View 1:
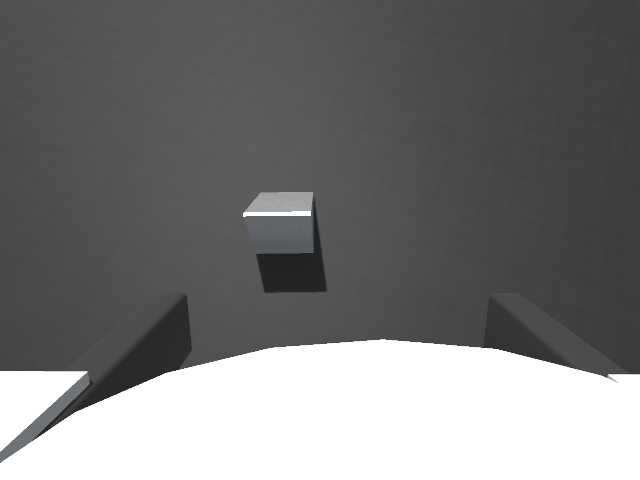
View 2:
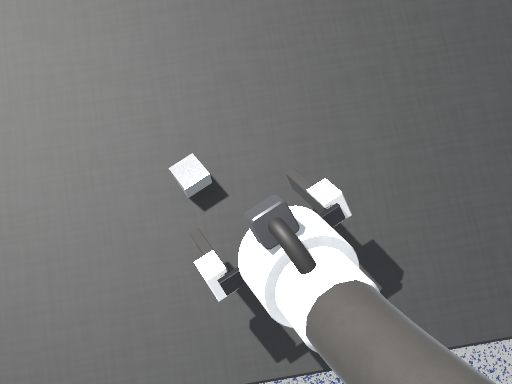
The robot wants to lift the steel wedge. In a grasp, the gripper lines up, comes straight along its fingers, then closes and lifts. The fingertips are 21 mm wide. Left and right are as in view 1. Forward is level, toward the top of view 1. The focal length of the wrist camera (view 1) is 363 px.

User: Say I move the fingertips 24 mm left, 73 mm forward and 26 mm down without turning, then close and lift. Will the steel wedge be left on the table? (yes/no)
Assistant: no

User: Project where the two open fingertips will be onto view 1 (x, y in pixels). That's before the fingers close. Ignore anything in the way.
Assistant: (186, 194) and (379, 194)

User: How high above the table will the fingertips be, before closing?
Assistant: 15 mm
